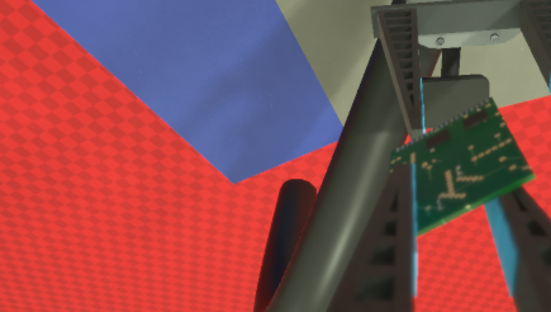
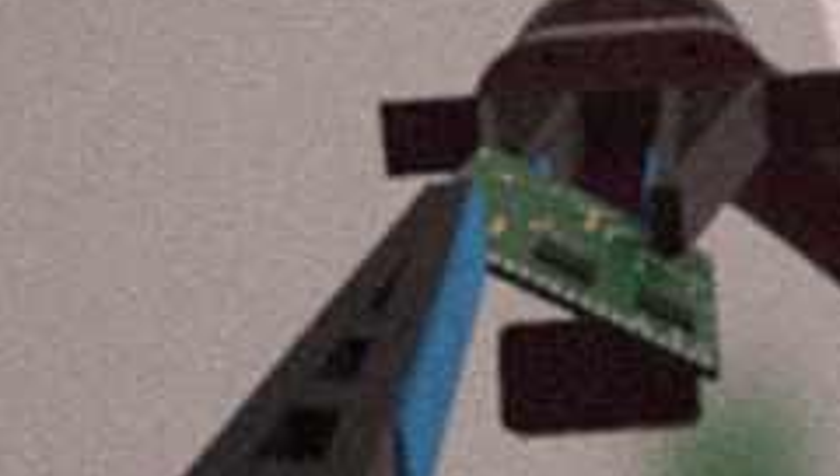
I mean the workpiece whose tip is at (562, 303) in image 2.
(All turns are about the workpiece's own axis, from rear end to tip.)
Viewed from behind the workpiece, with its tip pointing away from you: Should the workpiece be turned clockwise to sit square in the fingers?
yes

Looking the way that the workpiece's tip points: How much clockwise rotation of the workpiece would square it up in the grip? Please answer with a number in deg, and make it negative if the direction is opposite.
+31

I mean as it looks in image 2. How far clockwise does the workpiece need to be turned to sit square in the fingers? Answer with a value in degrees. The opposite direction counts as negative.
-31
